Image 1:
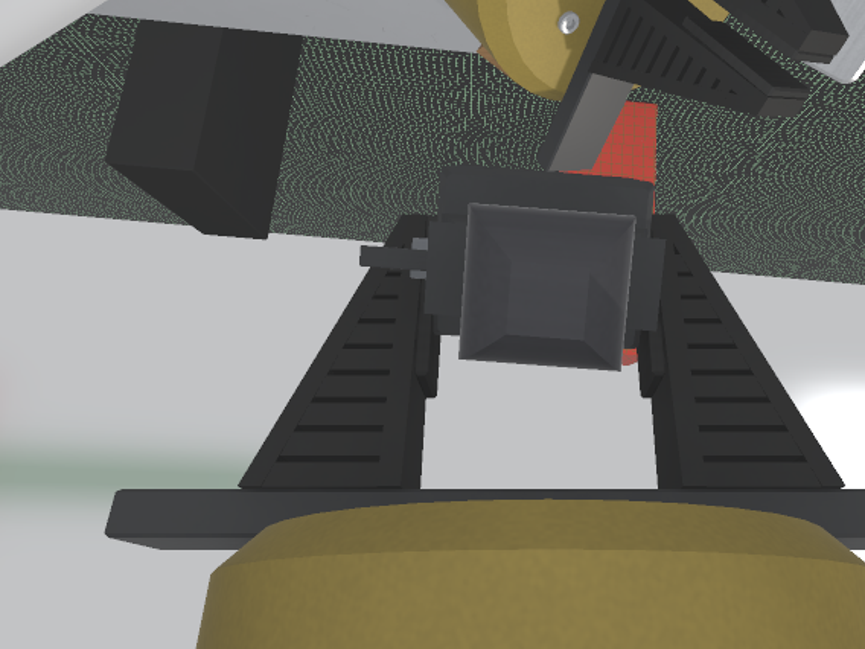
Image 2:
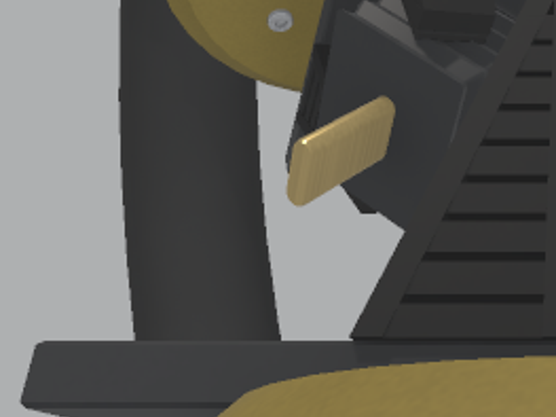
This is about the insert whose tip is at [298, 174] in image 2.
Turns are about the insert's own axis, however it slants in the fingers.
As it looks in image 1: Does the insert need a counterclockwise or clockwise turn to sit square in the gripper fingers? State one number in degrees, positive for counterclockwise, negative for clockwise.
+4
